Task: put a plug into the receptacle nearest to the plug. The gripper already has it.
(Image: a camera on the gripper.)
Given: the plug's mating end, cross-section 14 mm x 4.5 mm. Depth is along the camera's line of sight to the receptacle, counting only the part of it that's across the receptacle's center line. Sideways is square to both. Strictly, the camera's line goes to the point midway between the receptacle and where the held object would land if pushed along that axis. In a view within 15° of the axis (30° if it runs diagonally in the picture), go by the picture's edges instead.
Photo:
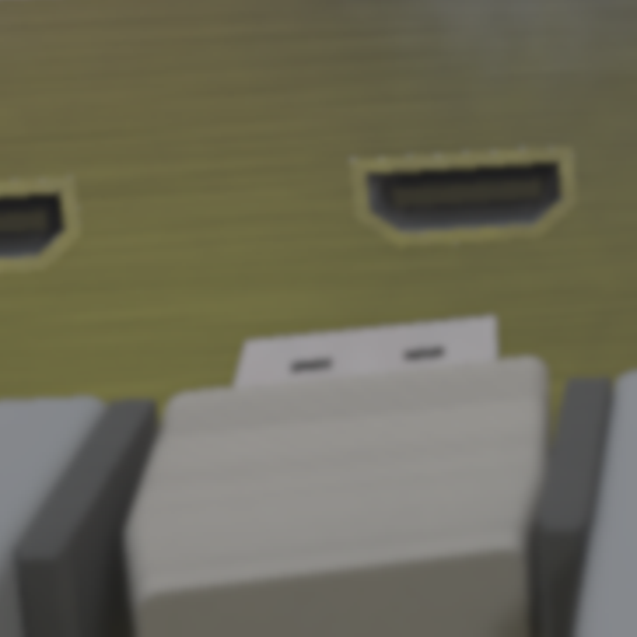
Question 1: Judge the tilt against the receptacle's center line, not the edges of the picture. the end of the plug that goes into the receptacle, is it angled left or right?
left
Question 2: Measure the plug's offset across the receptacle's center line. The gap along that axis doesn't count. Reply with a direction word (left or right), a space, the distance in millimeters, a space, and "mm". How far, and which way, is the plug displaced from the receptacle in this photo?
left 1.5 mm
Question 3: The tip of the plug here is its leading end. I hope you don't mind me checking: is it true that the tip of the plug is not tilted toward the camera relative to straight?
Yes
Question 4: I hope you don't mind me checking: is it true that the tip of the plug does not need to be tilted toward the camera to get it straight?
No
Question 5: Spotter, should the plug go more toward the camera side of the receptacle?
No
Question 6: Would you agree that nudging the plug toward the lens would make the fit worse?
Yes
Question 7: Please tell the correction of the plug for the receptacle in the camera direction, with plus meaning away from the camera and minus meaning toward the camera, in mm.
+4.1 mm
